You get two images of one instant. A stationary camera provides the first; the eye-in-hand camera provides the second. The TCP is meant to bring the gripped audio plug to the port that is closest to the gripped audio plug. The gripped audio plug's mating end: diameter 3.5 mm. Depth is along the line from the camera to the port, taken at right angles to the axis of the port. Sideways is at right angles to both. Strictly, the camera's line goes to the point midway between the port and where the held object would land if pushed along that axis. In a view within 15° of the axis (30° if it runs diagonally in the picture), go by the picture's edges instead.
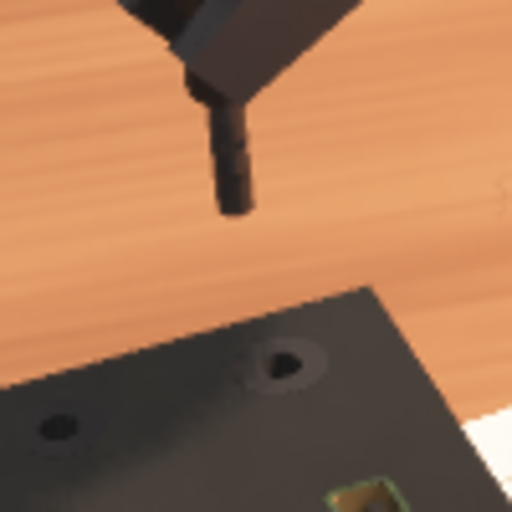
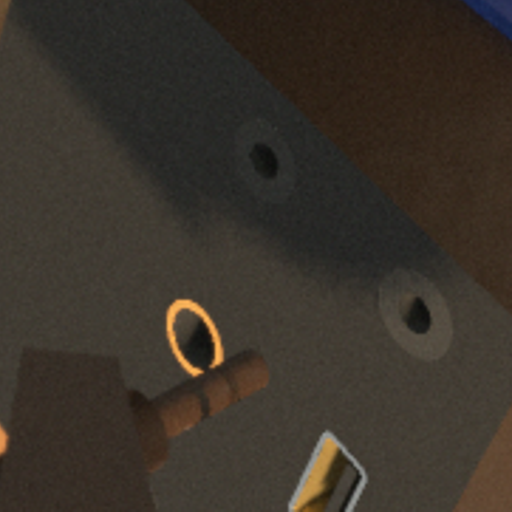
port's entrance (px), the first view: (280, 365)
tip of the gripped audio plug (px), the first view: (236, 210)
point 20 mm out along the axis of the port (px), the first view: (260, 189)
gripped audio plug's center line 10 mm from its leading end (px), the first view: (226, 121)
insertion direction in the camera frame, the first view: [0.08, 0.81, 0.58]
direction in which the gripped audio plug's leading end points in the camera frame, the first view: [0.07, 0.80, 0.59]
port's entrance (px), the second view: (414, 313)
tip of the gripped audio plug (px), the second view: (258, 366)
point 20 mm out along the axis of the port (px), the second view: (268, 390)
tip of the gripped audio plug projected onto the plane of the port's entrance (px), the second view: (394, 296)
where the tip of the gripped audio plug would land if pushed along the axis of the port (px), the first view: (255, 375)
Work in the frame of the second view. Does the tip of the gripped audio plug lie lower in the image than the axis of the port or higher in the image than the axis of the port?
higher
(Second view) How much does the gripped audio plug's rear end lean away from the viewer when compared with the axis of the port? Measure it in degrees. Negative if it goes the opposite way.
0.9
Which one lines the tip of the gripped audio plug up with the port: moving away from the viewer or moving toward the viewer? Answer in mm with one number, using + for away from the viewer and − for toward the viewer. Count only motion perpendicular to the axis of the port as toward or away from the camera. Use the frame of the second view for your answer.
-1
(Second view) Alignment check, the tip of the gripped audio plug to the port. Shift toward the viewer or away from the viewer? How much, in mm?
toward, 1 mm
